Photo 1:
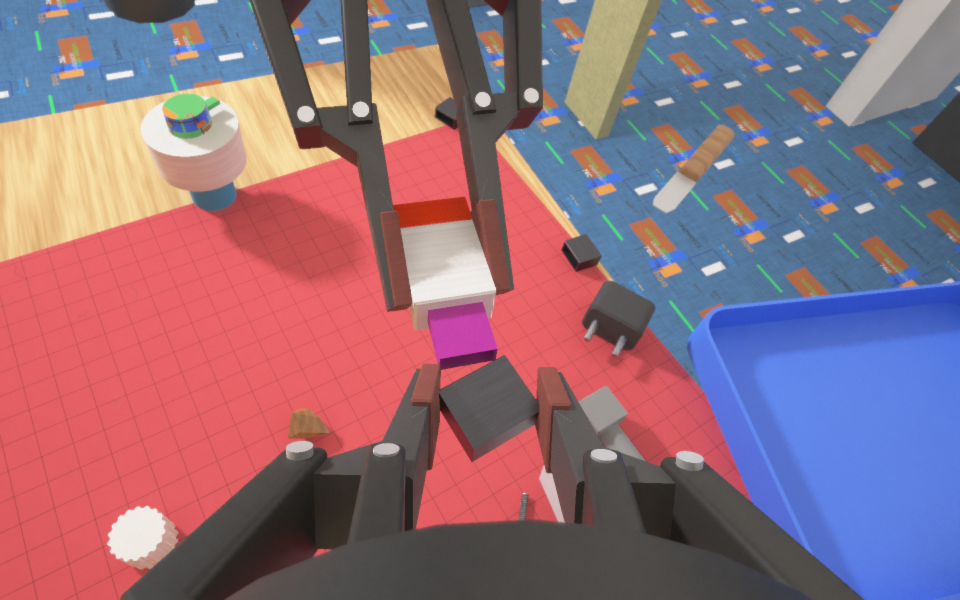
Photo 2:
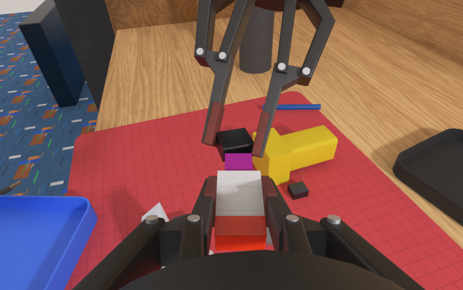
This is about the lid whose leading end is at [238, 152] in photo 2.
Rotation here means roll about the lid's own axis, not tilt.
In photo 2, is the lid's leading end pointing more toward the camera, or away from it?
Toward
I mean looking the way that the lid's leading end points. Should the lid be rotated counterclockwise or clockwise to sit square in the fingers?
Counterclockwise
